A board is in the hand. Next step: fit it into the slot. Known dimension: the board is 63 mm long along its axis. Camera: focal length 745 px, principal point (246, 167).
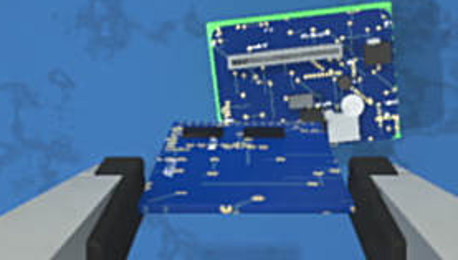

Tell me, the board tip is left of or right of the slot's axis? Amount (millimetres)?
12.9 mm left
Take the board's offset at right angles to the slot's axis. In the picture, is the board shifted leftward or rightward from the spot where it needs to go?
It's shifted leftward.
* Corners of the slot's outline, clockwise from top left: (231, 59), (339, 47), (339, 53), (231, 65)
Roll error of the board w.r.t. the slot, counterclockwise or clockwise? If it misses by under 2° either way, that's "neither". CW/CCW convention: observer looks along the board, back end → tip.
Clockwise
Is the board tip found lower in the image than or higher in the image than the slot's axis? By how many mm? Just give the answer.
10.9 mm lower
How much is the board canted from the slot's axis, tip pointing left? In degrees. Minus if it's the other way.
0
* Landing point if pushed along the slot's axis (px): (246, 89)
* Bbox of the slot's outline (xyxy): [231, 47, 339, 65]
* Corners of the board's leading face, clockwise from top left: (173, 121), (318, 121), (318, 128), (173, 128)
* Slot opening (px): (285, 56)
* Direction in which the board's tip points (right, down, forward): [0.00, -0.28, 0.96]
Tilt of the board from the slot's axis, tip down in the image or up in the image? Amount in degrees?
3° up
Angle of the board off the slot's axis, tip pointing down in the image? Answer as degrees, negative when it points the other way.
-3
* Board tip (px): (246, 124)
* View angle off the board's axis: 13°
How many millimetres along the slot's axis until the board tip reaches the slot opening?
Hard to tell from nearly end-on: roughly 48 to 75 mm. A look from the side would settle it.
